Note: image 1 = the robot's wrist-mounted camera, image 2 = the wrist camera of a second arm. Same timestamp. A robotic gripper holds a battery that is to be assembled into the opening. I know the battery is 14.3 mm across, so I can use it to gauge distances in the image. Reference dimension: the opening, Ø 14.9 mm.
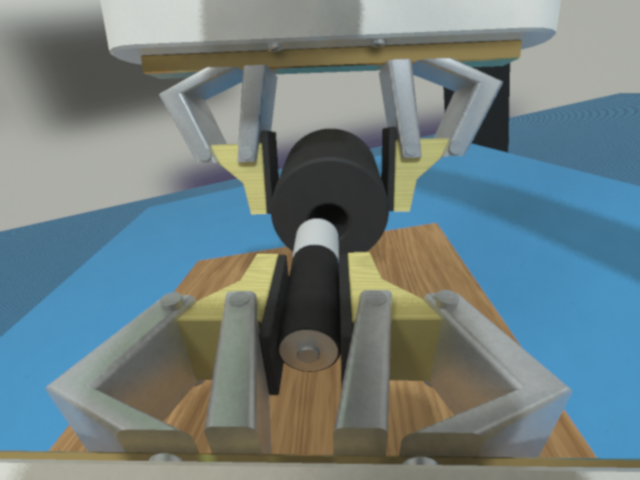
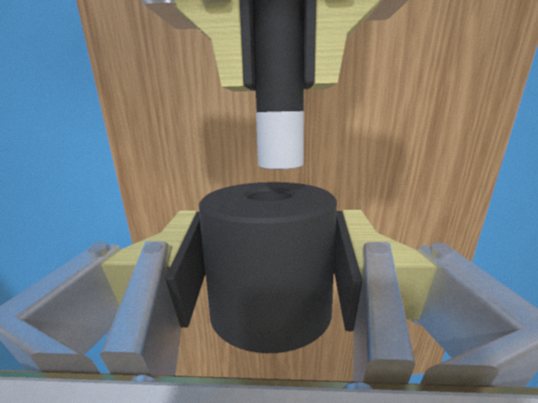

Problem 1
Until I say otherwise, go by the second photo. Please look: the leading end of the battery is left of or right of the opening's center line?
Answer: right

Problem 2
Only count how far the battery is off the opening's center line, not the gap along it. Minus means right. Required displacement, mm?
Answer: 3.7 mm
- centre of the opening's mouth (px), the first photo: (328, 223)
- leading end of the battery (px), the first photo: (317, 236)
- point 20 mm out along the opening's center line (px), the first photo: (327, 253)
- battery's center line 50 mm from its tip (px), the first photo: (308, 351)
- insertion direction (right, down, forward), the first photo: [0.03, -0.51, 0.86]
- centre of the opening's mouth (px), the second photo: (269, 193)
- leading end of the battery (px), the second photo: (280, 165)
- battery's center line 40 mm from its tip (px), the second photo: (278, 23)
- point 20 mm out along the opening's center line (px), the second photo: (268, 130)
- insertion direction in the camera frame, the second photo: [0.03, 0.96, 0.28]
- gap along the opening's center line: 9.1 mm
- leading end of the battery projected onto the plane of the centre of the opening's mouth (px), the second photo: (281, 193)
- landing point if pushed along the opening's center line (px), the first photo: (318, 224)
